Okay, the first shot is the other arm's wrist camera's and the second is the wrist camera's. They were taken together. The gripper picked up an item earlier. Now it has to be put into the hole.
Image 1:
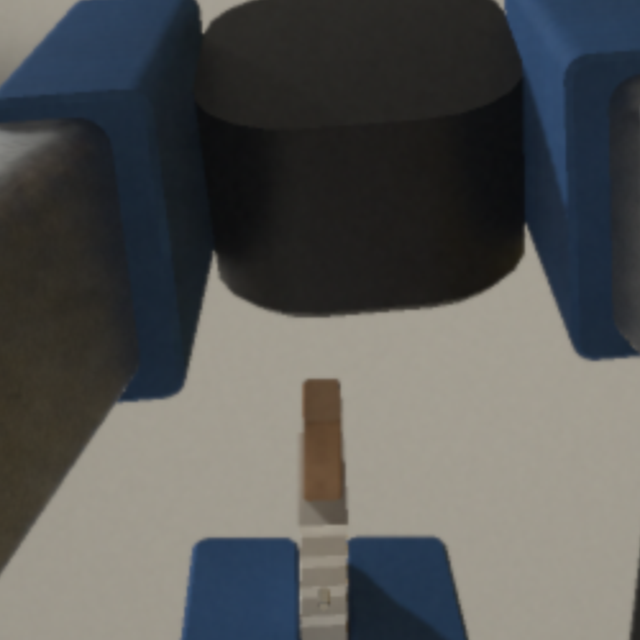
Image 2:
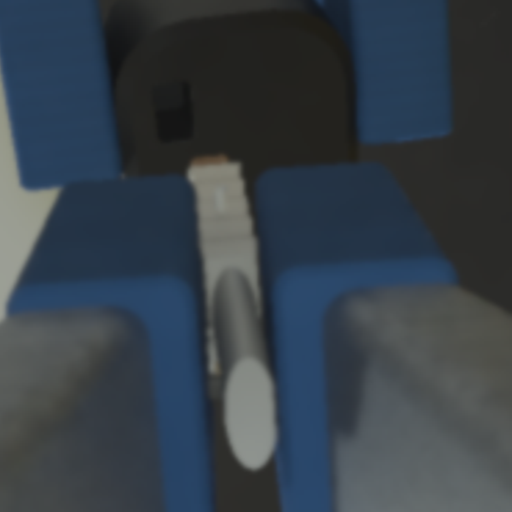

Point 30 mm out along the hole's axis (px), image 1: (319, 533)
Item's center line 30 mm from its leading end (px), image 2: (241, 355)
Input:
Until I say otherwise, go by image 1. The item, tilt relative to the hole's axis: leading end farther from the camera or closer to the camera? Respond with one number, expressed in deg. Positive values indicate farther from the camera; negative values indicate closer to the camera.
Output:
+1
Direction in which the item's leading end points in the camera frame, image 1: [0.03, -0.92, -0.39]
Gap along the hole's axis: 15.3 mm
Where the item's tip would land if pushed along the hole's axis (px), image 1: (307, 255)
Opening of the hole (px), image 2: (174, 113)
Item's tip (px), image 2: (211, 185)
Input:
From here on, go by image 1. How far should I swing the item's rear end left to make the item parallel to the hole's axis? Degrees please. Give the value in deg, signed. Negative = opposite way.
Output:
-5
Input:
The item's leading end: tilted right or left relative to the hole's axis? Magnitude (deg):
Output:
Right, 5°
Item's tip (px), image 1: (321, 399)
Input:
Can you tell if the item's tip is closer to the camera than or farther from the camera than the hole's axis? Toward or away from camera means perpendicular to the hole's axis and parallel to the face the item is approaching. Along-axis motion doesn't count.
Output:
Farther
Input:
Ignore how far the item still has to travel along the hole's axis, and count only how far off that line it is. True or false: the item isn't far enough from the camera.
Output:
False
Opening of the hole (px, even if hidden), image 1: (290, 264)
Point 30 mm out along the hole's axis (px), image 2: (220, 250)
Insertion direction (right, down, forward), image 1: [-0.05, -0.91, -0.41]
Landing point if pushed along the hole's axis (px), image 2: (189, 121)
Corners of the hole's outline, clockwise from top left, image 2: (152, 85), (189, 80), (195, 139), (158, 144)
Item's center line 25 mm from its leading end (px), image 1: (322, 607)
